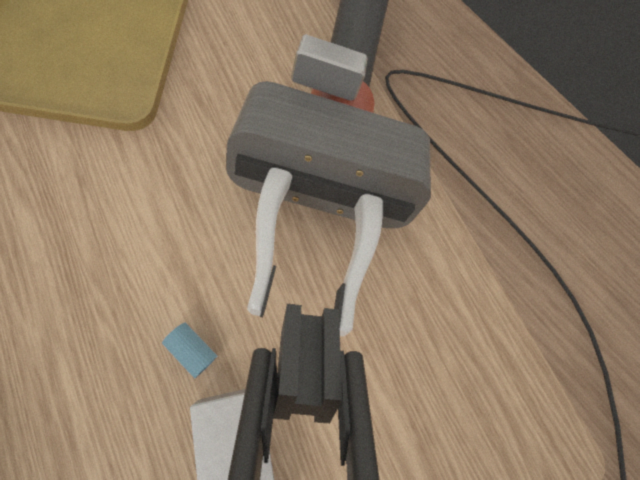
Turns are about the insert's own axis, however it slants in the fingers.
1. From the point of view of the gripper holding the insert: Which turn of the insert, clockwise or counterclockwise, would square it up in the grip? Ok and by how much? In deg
8° counterclockwise
